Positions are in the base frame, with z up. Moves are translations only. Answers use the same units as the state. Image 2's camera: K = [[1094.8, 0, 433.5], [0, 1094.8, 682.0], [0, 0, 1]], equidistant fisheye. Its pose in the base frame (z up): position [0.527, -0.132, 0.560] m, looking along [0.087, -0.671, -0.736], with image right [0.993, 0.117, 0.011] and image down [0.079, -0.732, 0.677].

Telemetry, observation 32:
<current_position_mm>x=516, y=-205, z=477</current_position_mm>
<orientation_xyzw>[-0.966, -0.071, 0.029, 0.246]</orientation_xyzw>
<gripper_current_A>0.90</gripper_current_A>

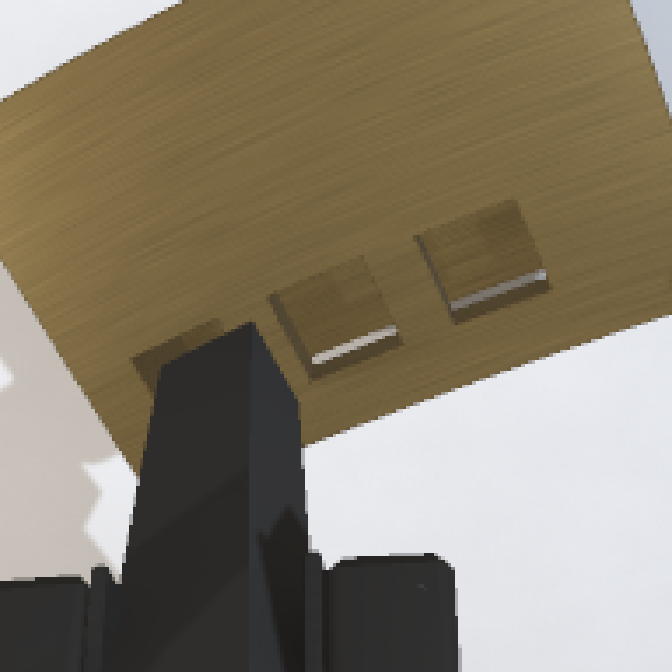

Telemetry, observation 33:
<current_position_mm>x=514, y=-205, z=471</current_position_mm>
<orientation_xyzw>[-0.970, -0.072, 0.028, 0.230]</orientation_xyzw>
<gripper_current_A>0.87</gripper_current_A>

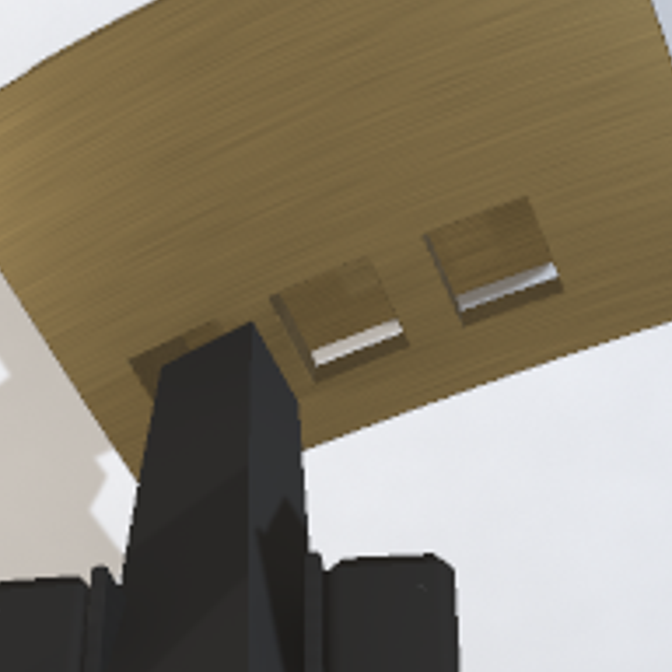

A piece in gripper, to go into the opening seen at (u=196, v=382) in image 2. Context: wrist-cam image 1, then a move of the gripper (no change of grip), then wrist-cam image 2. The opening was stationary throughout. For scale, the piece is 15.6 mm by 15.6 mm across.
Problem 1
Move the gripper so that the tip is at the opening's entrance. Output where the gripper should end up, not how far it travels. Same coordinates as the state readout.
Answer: x=507, y=-209, z=464
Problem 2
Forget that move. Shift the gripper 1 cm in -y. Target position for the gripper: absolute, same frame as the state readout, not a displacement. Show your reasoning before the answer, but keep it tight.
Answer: Now at x=514, y=-205, z=471
Move by x=0, y=-10, z=0
x: 514 + 0 = 514
y: -205 - 10 = -215
z: 471 + 0 = 471
Answer: x=514, y=-215, z=471
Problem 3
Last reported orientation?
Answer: [-0.970, -0.072, 0.028, 0.230]
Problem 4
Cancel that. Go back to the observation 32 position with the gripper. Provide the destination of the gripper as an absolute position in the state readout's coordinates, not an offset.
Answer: x=516, y=-205, z=477
